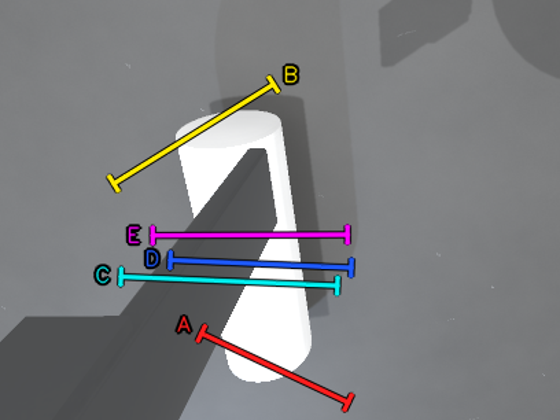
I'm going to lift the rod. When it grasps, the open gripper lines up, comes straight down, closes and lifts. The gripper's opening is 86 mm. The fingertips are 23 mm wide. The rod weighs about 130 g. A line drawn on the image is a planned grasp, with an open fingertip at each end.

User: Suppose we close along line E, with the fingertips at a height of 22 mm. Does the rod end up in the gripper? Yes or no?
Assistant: Yes
